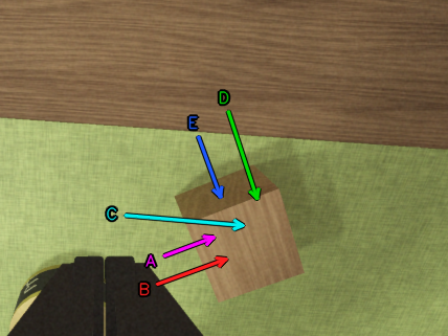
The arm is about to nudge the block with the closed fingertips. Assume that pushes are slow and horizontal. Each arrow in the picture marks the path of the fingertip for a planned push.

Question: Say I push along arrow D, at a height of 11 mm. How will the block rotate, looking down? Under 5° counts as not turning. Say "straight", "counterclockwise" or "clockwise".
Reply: clockwise
